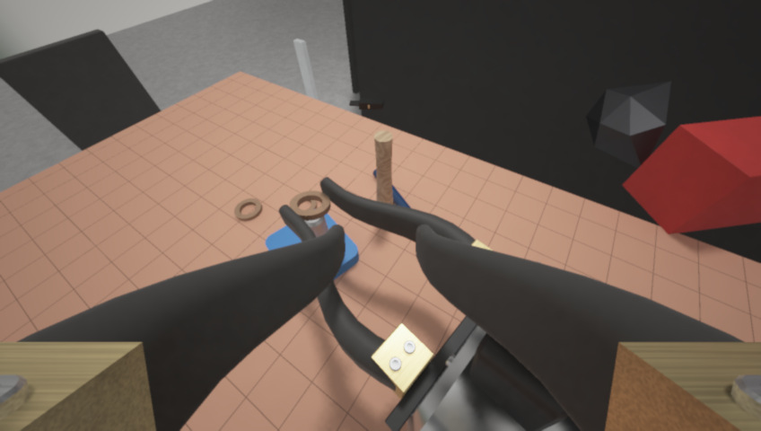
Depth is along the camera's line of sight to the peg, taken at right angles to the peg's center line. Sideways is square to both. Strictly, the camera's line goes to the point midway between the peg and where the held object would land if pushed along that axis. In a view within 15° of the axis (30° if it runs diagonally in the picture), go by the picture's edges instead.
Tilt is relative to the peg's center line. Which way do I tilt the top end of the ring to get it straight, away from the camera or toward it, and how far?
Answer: Toward the camera, 9 degrees
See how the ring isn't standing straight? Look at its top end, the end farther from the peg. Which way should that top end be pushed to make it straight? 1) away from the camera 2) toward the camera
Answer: 2
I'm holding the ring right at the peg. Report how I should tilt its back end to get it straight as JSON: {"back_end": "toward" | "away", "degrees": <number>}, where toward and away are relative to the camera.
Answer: {"back_end": "toward", "degrees": 9}
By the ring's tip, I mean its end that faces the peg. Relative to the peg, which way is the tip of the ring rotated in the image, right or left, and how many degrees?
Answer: Left, 7 degrees
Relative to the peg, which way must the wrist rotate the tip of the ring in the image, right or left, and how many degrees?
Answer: Right, 7 degrees
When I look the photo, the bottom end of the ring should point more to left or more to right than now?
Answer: right
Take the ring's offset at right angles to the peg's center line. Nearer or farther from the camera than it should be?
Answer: nearer
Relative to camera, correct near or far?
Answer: Far
